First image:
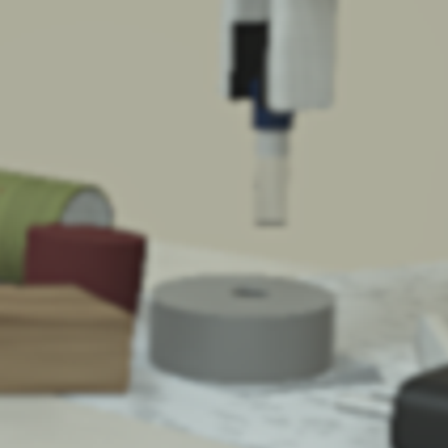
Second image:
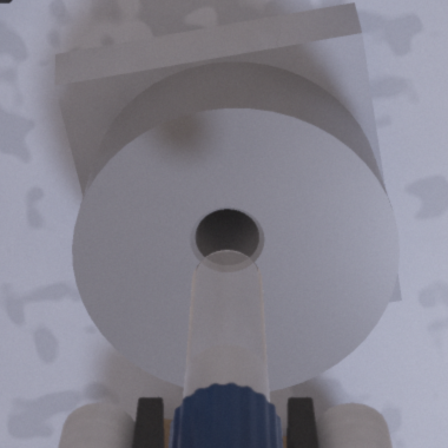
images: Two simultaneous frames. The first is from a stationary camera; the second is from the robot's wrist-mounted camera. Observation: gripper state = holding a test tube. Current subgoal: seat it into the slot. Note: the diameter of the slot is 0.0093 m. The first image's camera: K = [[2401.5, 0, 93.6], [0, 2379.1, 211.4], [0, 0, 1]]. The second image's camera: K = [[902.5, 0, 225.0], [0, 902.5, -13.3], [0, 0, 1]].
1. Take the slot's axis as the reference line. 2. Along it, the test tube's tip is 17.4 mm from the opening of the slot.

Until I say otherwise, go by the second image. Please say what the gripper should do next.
Move the test tube 6 mm away from the camera. Then guide it straight in.

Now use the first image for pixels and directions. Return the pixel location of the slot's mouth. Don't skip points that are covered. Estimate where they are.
[250, 292]

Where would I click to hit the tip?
[270, 224]

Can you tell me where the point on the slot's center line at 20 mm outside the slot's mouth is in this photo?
[252, 215]

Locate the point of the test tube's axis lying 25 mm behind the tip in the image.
[272, 127]

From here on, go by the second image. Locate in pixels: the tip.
[227, 277]

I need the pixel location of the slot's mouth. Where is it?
[227, 240]

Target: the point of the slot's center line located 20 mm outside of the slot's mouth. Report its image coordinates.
[227, 330]

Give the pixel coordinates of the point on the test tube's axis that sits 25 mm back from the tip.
[226, 430]

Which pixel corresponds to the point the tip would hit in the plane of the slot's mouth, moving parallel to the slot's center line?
[227, 205]

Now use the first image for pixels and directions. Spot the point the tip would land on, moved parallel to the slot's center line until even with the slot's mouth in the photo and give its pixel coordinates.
[268, 289]
